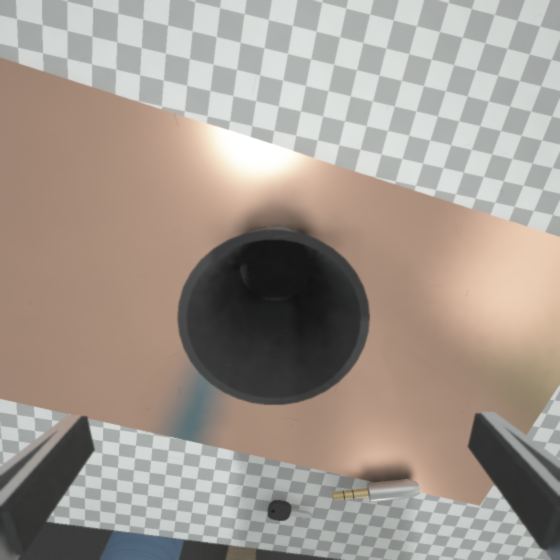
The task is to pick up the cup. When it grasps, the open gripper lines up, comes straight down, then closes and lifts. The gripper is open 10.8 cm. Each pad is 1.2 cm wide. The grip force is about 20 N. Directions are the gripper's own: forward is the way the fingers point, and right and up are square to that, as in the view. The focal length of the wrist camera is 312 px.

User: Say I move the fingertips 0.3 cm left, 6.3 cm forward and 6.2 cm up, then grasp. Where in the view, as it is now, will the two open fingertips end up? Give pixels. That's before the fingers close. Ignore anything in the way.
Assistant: [143, 195] and [401, 195]

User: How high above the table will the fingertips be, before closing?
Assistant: 6.2 cm

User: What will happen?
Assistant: The fingers miss it, and close on air.

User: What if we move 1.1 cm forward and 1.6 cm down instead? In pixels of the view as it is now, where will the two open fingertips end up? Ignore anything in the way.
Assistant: [119, 445] and [442, 443]

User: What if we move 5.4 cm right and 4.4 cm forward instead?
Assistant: [281, 350] and [535, 349]

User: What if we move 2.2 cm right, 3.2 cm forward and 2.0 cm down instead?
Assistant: [201, 411] and [468, 409]

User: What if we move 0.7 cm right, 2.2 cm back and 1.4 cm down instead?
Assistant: [81, 552] and [544, 547]
